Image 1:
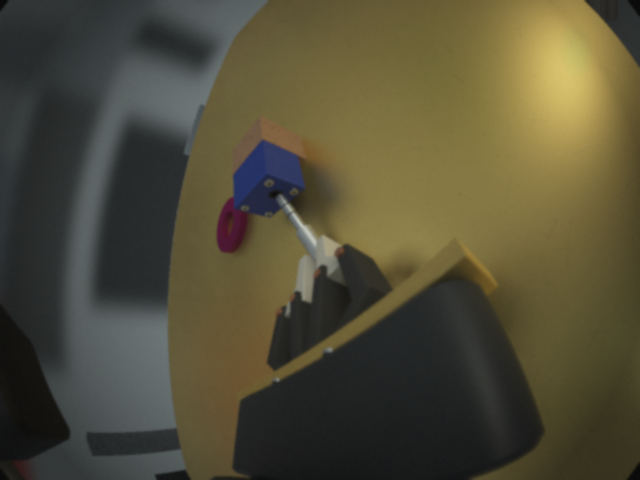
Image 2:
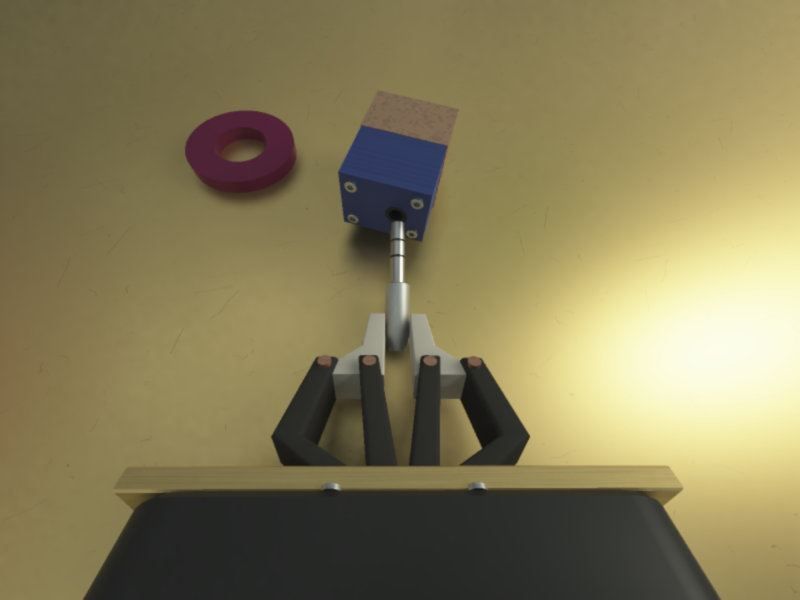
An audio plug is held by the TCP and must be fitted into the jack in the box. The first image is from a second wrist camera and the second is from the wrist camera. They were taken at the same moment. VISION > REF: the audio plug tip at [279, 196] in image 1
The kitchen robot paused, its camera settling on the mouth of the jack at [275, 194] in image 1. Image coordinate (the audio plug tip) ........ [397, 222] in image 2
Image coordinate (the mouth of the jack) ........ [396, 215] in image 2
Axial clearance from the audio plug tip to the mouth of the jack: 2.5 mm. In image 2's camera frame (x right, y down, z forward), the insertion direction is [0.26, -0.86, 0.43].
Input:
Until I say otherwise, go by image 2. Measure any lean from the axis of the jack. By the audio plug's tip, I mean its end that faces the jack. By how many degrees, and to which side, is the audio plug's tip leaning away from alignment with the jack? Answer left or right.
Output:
18 degrees, left

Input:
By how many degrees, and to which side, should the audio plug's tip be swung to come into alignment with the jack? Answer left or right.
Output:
18 degrees, right
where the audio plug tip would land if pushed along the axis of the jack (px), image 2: [399, 218]
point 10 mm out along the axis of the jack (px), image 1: [277, 206]
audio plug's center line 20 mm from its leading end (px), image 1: [294, 218]
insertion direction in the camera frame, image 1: [-0.21, -0.89, 0.40]

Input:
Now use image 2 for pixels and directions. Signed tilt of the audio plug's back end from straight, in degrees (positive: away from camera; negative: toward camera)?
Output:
+12°
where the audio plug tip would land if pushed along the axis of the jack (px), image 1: [278, 193]
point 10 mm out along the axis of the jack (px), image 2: [390, 232]
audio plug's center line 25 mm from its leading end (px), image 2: [397, 274]

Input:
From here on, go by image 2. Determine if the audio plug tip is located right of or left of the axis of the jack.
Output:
right

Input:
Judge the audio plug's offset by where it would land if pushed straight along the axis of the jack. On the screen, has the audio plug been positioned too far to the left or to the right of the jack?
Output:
It has been positioned too far to the right.

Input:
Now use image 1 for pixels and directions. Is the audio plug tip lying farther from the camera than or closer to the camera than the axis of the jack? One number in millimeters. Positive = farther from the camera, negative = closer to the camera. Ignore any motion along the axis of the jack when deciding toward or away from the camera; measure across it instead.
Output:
-0.2
